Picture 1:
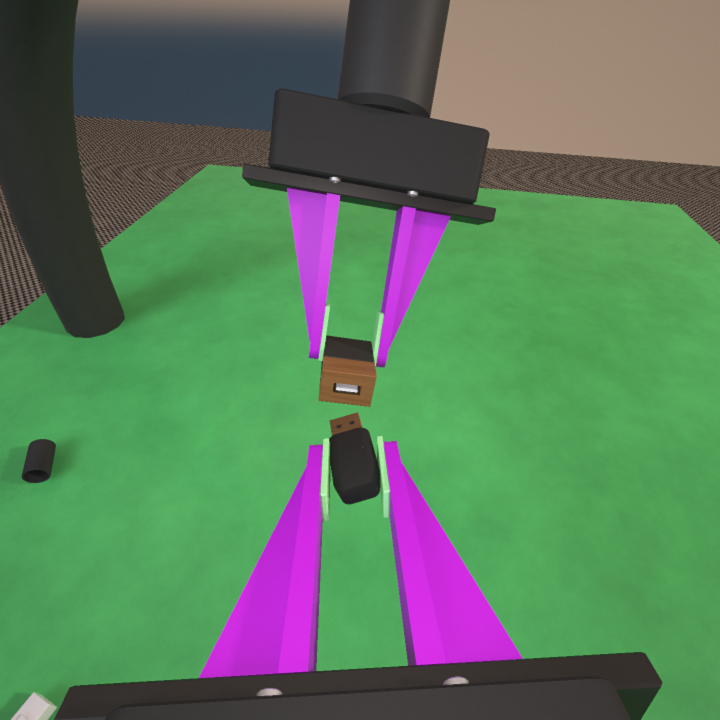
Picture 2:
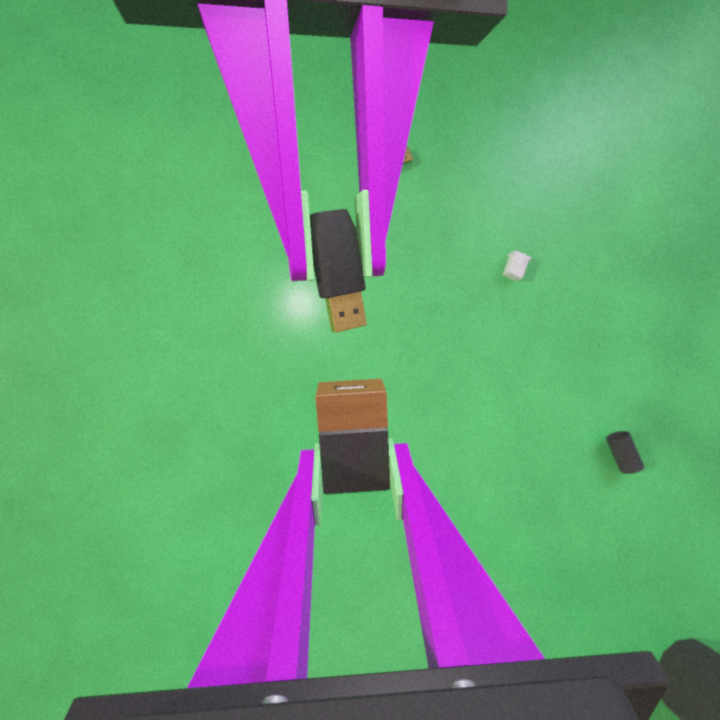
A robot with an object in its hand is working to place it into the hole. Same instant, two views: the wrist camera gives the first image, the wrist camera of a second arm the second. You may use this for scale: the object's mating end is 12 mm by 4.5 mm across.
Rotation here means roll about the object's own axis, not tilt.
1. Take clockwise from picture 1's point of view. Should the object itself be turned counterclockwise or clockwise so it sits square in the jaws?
clockwise
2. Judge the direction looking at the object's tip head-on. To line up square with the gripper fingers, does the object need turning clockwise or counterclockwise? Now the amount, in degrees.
12° counterclockwise
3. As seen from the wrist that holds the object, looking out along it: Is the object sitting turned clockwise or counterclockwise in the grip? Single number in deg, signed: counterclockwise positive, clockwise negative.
12
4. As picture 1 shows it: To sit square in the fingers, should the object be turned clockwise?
yes
